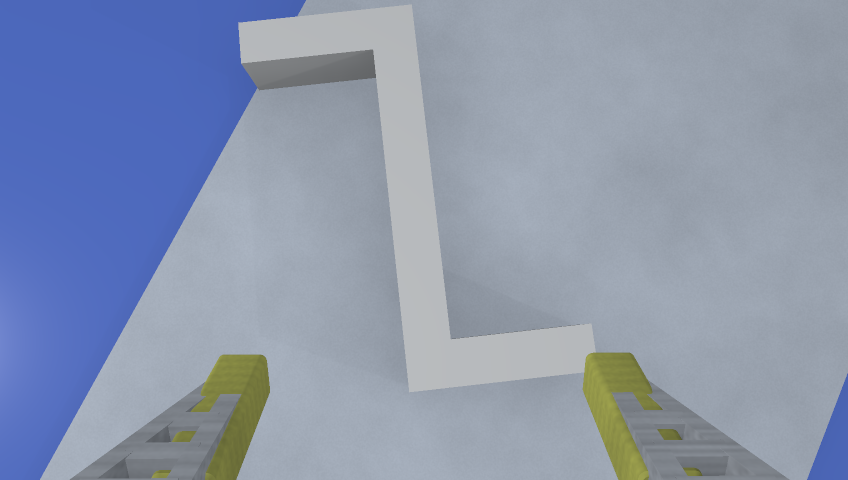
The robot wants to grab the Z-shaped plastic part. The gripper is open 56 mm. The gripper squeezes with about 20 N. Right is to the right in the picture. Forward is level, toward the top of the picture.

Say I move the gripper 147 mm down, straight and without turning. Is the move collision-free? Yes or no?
No

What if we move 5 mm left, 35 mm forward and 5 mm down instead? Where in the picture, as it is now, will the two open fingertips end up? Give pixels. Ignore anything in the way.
(256, 190) and (544, 188)
